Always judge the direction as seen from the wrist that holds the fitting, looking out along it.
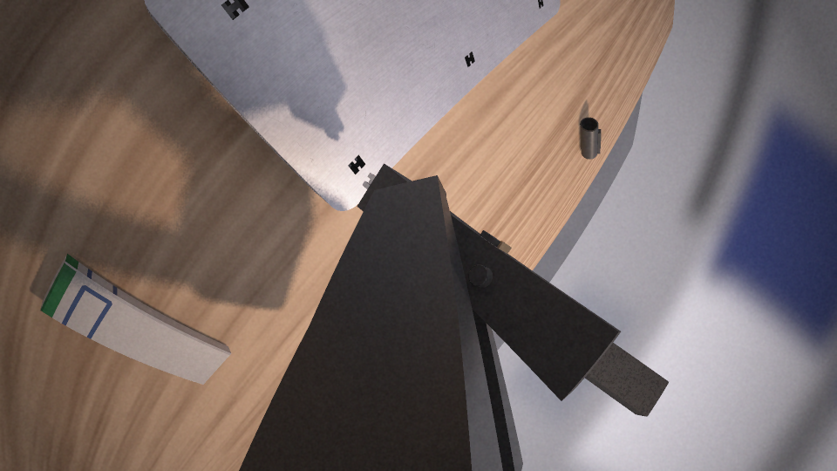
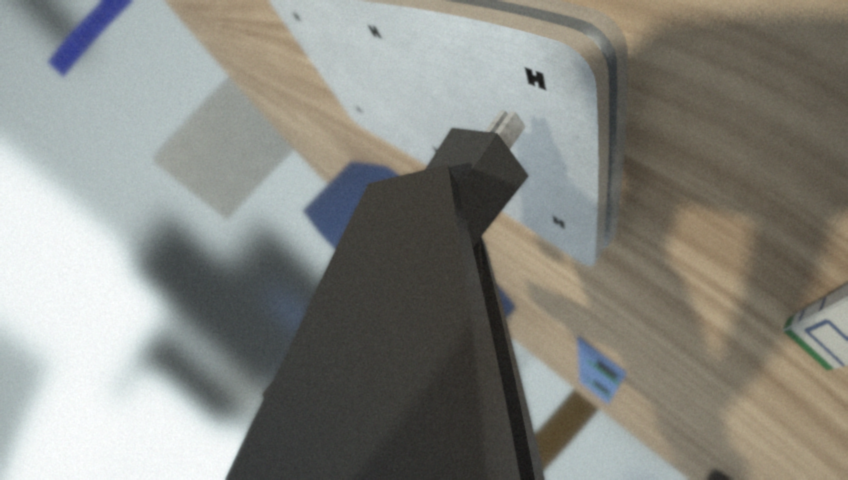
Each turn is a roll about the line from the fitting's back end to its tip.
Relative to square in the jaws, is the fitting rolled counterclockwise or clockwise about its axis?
Counterclockwise

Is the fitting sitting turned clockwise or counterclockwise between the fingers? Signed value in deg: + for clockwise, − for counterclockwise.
-18.4
